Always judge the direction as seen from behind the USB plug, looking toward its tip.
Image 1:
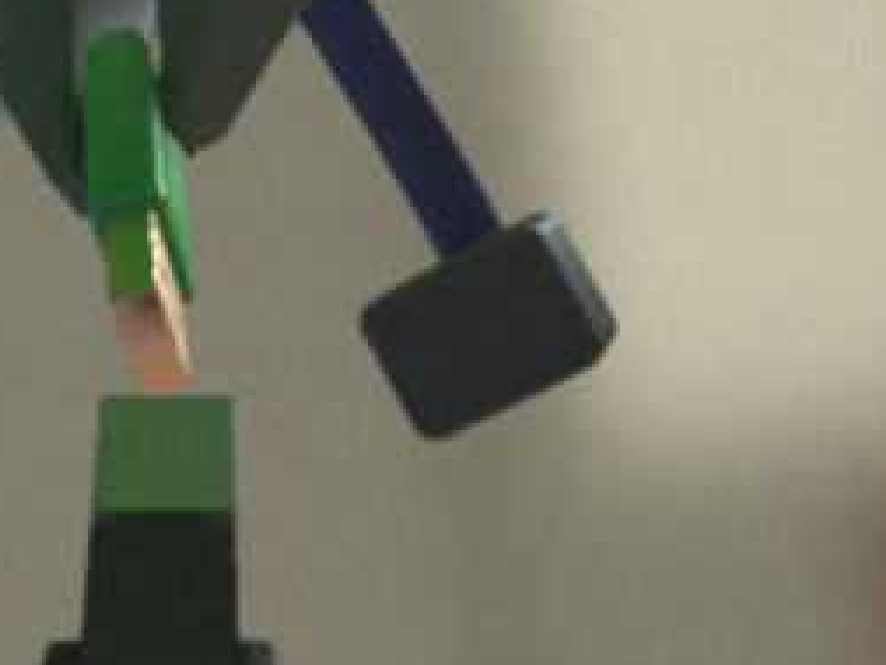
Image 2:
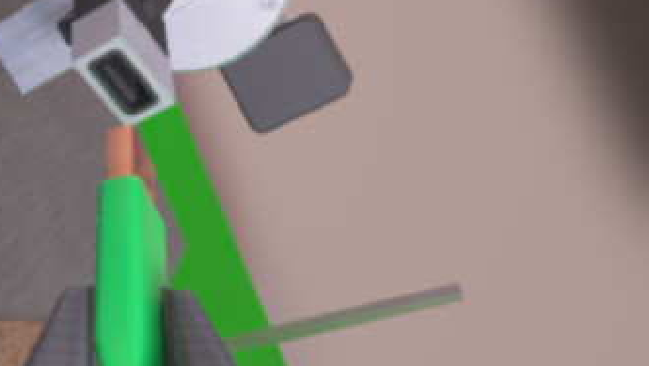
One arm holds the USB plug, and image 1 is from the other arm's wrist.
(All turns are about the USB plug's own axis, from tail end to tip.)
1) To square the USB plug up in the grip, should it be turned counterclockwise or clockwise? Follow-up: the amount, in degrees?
21° clockwise
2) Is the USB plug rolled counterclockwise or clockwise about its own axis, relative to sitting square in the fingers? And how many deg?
21° counterclockwise
